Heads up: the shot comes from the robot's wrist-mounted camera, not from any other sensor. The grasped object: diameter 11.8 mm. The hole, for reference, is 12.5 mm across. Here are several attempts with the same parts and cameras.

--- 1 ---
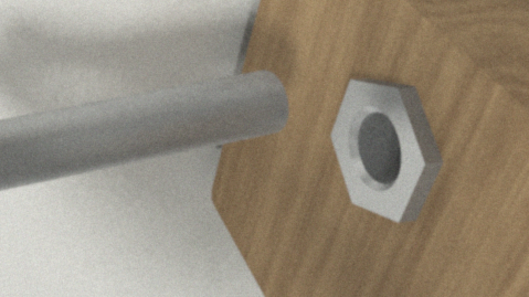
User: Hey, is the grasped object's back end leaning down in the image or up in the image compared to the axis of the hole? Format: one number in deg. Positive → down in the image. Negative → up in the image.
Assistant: 5

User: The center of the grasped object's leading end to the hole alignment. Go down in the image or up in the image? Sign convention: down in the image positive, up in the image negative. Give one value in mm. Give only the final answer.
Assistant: 10.1

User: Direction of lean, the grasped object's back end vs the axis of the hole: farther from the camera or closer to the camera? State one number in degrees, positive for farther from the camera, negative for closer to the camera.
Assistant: -6
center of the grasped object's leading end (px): (268, 101)
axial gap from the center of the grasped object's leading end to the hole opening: 12.1 mm

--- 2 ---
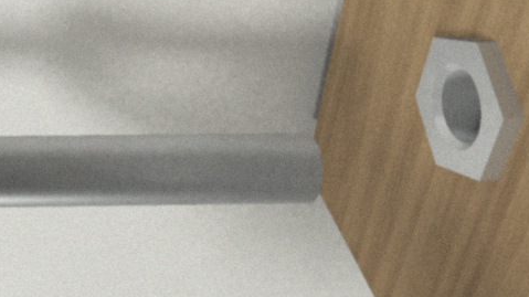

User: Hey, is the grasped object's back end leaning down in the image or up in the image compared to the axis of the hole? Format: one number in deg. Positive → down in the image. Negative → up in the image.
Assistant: -4

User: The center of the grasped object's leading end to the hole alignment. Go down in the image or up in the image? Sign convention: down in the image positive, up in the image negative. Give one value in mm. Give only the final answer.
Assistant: -8.2

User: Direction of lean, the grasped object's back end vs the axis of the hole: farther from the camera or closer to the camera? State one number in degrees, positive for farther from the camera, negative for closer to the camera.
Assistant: -4
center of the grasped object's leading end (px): (306, 168)
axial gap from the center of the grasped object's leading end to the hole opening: 26.1 mm

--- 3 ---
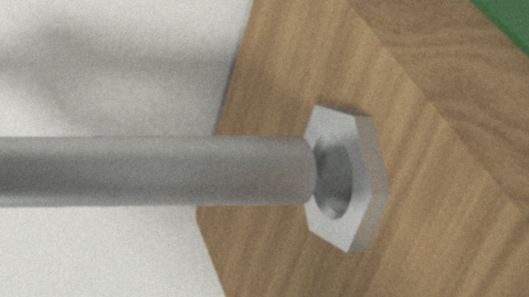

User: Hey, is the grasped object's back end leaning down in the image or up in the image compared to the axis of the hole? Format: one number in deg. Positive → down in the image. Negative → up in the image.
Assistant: -1

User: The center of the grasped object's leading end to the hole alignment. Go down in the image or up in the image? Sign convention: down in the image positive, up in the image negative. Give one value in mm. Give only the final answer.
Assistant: 1.1

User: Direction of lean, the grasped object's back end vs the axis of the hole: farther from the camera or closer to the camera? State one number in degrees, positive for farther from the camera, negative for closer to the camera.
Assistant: -1
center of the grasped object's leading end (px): (299, 169)
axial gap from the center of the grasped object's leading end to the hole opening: 4.7 mm

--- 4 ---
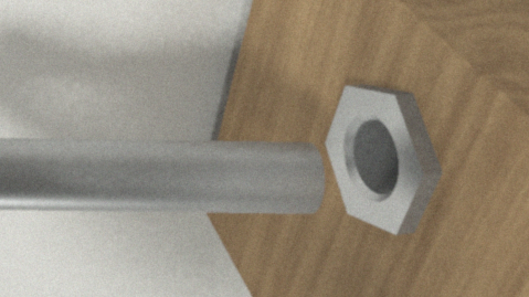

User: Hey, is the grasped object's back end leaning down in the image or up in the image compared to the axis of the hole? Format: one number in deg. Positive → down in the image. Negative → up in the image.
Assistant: -7

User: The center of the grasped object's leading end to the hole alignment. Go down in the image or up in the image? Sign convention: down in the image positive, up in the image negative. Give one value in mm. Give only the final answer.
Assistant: -2.2

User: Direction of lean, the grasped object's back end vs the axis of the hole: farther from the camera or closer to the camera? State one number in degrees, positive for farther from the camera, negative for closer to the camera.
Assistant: 6
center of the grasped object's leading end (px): (309, 177)
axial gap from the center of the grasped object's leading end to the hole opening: 10.0 mm
